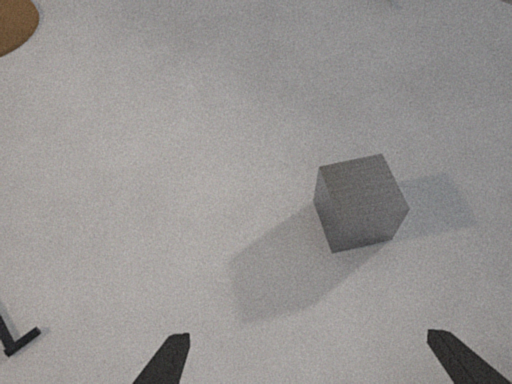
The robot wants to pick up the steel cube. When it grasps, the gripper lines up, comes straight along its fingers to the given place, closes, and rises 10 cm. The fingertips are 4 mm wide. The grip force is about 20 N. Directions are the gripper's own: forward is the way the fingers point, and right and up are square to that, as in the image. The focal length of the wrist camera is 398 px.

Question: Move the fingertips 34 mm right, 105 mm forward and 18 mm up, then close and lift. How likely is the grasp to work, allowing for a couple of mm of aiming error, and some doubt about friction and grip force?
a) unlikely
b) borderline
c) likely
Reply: b

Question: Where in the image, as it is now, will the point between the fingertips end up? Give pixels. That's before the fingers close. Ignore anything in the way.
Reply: (351, 184)

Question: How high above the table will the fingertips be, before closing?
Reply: 35 mm

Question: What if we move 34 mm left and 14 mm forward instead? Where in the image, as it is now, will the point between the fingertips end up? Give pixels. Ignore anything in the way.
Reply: (190, 311)

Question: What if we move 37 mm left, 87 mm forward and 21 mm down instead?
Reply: (213, 273)
